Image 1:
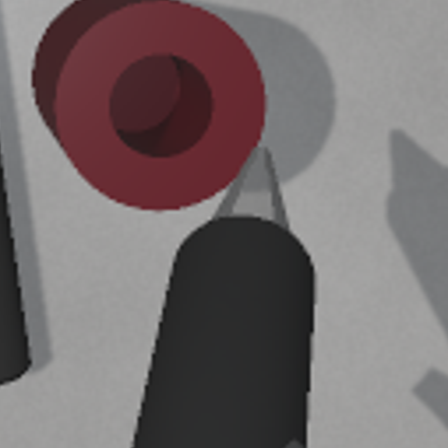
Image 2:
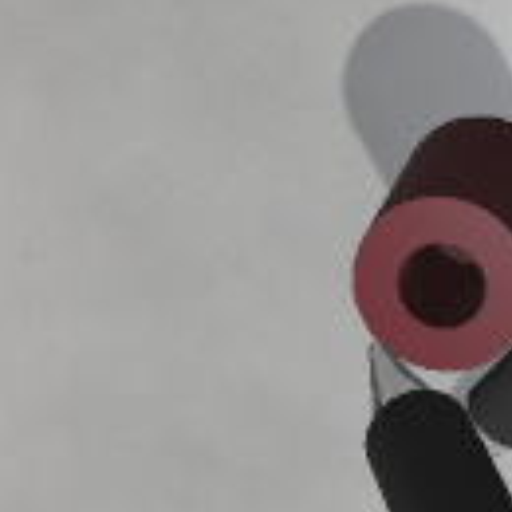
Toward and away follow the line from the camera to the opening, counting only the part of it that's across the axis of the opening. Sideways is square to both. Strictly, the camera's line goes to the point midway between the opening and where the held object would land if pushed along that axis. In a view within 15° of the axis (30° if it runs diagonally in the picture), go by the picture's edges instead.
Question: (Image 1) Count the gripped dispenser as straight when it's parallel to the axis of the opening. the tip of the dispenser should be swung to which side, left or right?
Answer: left
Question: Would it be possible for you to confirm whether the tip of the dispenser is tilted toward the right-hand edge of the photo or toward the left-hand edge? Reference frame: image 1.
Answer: It is tilted toward the right-hand edge.
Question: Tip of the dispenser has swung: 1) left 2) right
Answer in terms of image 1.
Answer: 2
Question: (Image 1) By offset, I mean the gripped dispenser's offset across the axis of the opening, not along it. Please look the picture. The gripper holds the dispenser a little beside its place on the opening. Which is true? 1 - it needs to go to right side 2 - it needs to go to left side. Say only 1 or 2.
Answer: 2
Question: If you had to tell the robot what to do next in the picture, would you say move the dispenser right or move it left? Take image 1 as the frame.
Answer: I'd say move it left.
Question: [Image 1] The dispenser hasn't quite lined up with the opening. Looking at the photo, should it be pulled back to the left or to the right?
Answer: It should be pulled back to the left.
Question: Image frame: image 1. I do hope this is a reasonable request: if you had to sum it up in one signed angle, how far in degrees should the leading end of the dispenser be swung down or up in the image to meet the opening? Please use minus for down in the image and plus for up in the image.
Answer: -16.3°
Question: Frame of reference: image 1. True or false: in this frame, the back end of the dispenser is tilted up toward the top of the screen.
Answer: False
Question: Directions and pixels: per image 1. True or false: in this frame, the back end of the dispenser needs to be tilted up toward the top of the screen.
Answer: True
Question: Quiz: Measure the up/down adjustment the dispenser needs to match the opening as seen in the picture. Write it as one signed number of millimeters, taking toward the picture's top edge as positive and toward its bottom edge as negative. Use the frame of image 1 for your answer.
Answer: +1.2 mm
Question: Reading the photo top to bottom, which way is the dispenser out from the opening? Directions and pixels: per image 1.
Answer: Toward the bottom
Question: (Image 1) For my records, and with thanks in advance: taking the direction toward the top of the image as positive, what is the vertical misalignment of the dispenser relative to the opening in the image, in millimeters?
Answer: -1.2 mm
